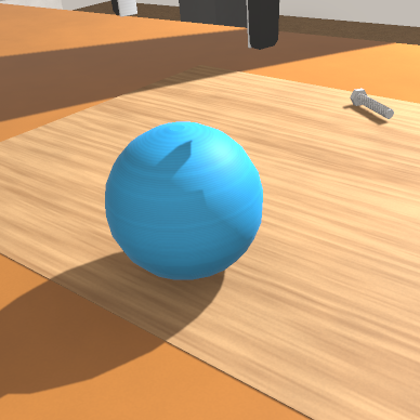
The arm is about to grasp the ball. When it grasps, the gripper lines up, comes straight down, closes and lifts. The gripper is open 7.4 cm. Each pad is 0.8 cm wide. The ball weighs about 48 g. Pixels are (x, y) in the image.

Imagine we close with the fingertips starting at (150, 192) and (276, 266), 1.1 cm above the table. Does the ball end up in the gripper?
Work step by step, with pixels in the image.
Way in: clear.
The fingers overlap it by 4.2 cm from their tips.
Width at the pads: 5.1 cm
Once gripped, the pads press on it about 10° from head-on.
Weight: about 48 g
Center of mass: (185, 201), 1.0 cm horizontally from the middle of where it's gripped
The pads can hold that.
Answer: Yes.
